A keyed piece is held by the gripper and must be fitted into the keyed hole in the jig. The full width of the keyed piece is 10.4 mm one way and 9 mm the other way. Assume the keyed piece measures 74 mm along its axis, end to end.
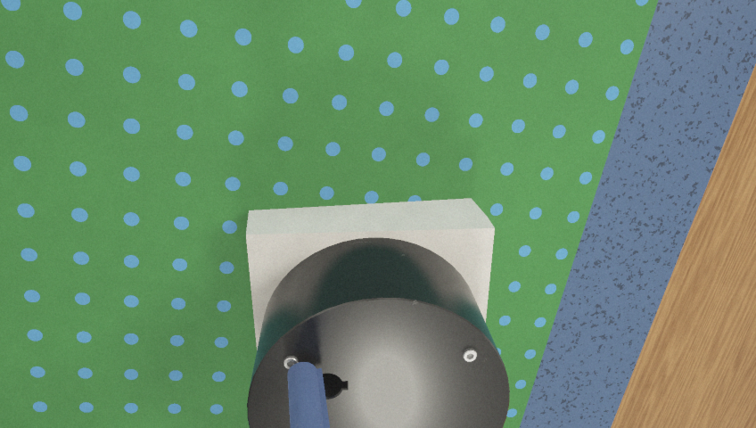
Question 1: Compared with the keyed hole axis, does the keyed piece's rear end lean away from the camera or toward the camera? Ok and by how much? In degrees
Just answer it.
Away, 0.4°
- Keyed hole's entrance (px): (327, 386)

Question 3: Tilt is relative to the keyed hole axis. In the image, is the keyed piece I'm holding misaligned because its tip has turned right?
No

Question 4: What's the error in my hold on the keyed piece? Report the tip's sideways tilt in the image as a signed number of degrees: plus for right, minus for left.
-6.1°
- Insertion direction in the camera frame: [-0.08, -0.39, 0.92]
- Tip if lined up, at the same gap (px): (327, 391)

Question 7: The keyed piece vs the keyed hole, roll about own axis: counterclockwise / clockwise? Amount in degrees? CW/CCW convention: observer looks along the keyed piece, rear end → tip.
Counterclockwise, 2.1°
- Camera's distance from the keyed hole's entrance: 18.4 cm

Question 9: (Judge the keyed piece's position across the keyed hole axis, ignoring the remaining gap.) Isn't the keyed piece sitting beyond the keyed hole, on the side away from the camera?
No
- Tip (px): (302, 372)
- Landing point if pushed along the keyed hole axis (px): (302, 367)
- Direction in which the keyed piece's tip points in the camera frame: [-0.18, -0.40, 0.90]
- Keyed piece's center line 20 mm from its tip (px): (306, 420)
